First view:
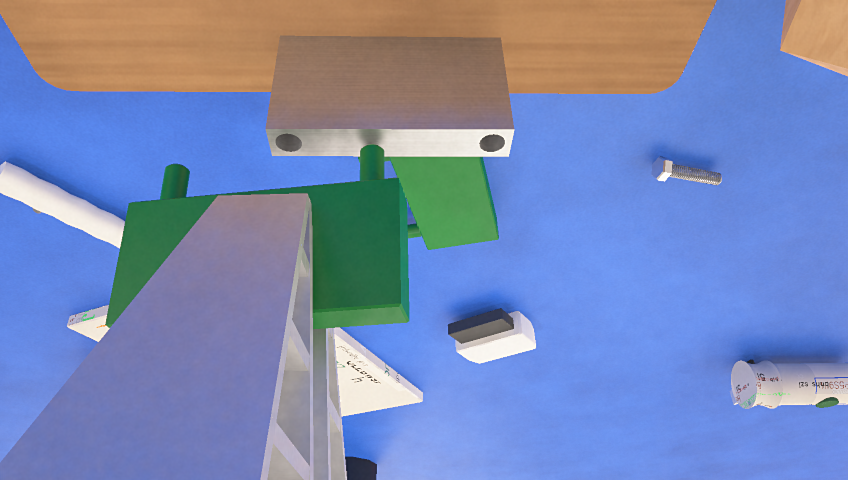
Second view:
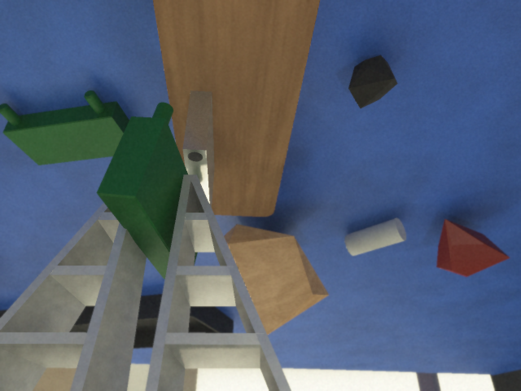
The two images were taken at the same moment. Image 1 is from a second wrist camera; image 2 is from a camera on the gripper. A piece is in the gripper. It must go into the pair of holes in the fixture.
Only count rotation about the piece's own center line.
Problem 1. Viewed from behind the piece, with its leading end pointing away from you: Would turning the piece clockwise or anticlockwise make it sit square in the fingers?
Clockwise

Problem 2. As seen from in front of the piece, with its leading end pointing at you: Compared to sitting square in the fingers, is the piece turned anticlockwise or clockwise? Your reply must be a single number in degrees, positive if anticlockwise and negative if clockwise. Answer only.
-5

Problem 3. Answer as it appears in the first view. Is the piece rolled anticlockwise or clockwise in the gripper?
Anticlockwise
